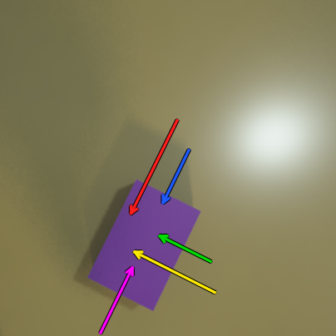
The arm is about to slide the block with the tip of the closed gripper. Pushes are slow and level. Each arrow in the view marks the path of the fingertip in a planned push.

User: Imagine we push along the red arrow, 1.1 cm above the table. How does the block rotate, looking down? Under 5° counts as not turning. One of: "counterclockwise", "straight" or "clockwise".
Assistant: counterclockwise
